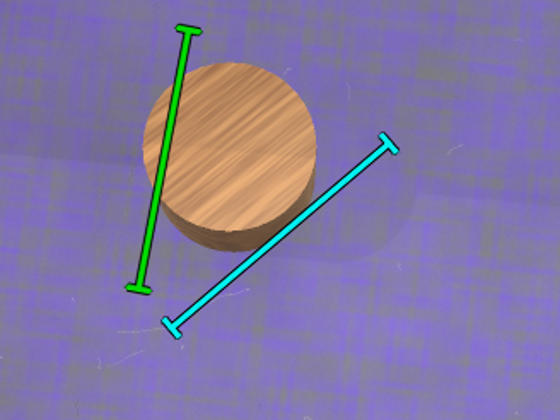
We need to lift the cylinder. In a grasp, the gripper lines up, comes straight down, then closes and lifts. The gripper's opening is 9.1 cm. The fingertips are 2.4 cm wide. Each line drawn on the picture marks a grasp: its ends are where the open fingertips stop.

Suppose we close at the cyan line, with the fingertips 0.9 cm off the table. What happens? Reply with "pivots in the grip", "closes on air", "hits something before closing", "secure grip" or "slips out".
slips out
